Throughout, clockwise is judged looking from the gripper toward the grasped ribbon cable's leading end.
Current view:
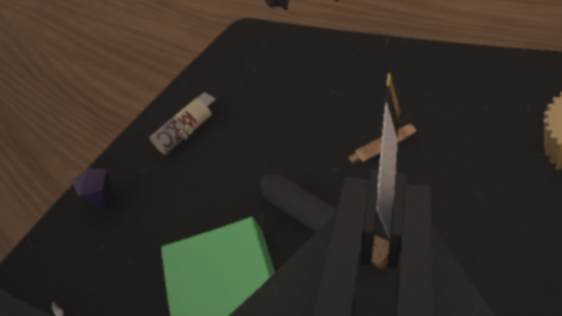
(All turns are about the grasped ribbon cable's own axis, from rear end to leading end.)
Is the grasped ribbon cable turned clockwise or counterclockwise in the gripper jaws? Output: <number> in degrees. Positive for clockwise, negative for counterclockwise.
-15
